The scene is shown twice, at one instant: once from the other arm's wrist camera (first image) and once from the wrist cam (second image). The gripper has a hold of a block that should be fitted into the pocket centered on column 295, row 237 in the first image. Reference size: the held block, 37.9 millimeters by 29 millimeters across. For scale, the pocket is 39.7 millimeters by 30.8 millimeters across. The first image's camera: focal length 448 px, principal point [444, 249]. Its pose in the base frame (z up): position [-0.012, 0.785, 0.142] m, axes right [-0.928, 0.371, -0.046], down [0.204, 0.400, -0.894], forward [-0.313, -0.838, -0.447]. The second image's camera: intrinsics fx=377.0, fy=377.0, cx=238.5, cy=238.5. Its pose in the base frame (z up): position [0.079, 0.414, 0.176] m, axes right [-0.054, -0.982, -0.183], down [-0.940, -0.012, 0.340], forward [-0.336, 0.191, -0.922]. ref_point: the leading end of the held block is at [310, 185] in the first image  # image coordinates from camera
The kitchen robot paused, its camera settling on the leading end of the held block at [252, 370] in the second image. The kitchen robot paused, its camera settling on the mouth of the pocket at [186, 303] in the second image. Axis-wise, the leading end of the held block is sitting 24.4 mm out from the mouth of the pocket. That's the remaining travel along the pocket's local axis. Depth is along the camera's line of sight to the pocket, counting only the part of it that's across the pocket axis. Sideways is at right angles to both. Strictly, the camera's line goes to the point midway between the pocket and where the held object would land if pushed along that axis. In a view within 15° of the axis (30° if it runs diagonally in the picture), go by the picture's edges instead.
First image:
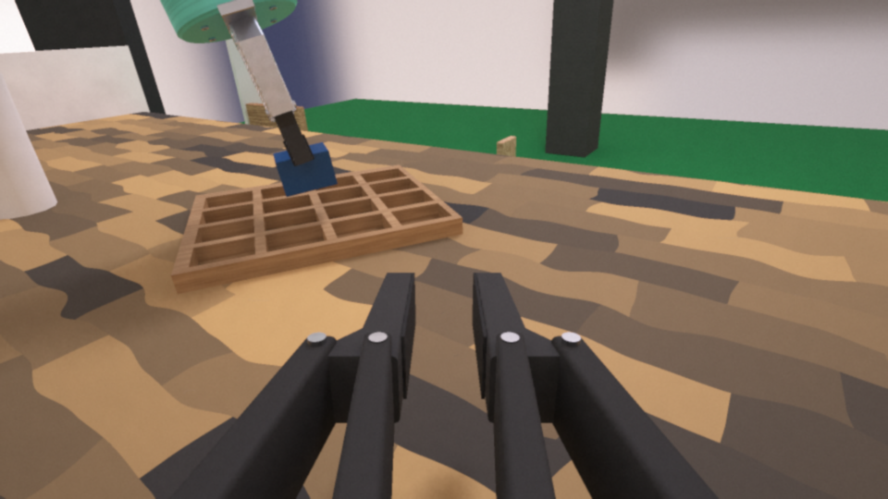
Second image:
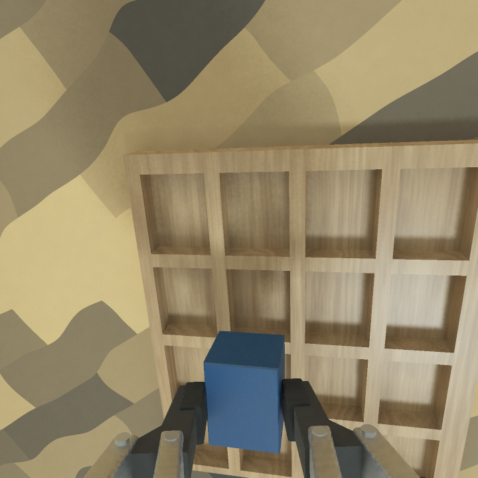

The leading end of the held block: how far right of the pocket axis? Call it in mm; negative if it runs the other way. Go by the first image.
17
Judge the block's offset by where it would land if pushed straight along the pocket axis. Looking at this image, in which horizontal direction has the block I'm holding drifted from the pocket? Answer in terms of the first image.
To the right.
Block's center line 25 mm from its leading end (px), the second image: [242, 407]
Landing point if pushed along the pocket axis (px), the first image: [315, 214]
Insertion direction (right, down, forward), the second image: [0.18, -0.34, 0.92]
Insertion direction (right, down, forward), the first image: [0.05, 0.89, 0.45]
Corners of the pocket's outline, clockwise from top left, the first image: [265, 234], [320, 224], [327, 240], [266, 252]
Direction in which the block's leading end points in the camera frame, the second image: [0.20, -0.24, 0.95]
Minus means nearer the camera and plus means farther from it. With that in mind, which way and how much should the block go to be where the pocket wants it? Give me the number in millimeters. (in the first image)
-38 mm
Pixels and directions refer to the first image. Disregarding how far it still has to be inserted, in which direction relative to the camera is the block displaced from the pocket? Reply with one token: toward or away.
away
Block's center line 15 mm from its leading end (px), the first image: [304, 166]
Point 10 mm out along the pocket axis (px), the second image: [179, 313]
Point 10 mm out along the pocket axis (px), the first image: [292, 224]
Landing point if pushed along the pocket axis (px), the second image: [259, 338]
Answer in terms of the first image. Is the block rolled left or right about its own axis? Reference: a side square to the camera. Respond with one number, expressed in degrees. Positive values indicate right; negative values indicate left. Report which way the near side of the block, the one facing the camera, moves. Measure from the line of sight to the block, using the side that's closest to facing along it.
2
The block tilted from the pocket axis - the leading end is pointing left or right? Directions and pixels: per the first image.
Right
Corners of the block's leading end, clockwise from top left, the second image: [221, 331], [283, 335], [283, 408], [224, 402]
